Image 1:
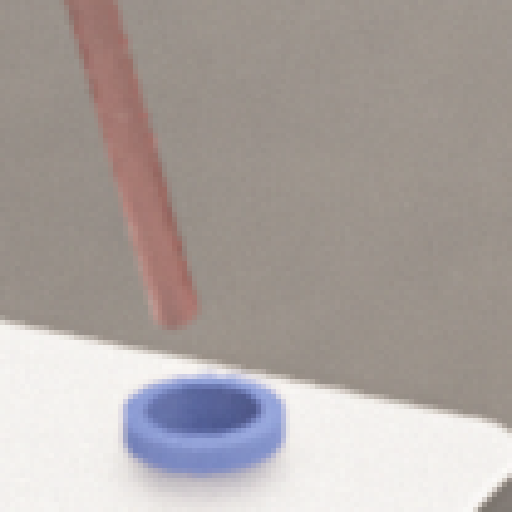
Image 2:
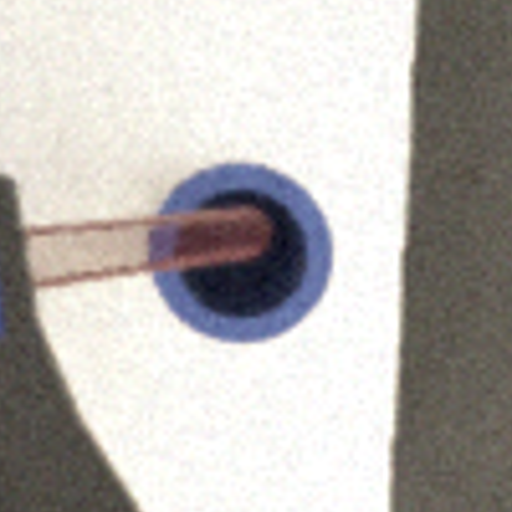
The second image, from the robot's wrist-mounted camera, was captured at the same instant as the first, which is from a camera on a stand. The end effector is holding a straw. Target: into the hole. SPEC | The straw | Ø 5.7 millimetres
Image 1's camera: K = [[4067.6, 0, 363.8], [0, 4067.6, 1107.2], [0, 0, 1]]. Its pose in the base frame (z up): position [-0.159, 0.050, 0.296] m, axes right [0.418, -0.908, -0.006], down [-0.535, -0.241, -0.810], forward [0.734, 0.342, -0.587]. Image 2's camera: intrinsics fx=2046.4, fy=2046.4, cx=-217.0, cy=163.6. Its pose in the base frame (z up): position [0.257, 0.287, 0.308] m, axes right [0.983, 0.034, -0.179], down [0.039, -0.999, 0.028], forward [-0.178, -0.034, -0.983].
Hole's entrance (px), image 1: (203, 409)
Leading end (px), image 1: (176, 312)
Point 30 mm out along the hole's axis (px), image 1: (196, 190)
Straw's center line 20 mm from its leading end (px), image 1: (144, 196)
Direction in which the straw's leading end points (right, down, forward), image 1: [0.16, 0.56, 0.81]
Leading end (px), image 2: (245, 232)
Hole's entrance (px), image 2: (241, 254)
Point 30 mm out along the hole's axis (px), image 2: (252, 274)
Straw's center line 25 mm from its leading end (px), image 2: (163, 242)
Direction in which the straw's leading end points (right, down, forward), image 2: [0.53, -0.01, 0.85]
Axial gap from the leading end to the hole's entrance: 13 mm
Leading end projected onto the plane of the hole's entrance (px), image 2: (241, 226)
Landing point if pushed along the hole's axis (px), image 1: (179, 405)
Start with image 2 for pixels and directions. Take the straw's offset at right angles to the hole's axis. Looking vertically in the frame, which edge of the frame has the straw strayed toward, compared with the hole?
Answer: The top edge
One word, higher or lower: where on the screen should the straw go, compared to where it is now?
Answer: lower
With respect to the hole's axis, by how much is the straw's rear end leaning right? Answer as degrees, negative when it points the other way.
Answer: -22
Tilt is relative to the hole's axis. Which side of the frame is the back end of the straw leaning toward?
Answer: Left
